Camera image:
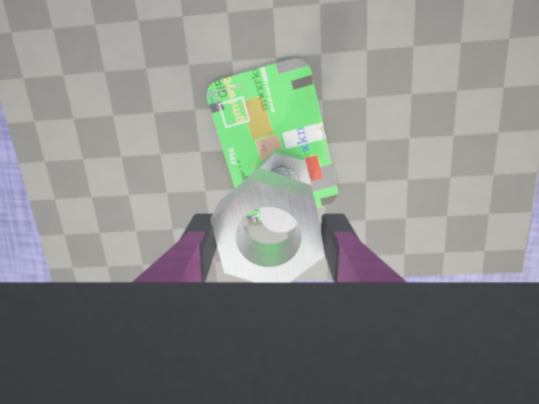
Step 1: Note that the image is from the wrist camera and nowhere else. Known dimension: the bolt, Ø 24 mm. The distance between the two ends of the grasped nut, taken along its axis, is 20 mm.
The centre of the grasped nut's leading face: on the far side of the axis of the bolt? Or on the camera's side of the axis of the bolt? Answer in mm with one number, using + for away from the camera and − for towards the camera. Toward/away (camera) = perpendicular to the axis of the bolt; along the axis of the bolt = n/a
-13.6
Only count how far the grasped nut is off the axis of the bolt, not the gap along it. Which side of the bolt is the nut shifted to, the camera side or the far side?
The camera side, 13.6 mm.
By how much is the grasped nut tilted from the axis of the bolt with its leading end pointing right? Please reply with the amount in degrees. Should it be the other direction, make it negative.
-2
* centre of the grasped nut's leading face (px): [269, 217]
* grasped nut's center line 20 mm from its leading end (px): [268, 237]
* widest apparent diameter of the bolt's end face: 40 px
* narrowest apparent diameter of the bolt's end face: 37 px
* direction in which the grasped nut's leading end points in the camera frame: [0.02, -0.33, 0.94]
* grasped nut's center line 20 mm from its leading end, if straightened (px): [266, 236]
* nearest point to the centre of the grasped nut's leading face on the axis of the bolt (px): [277, 248]
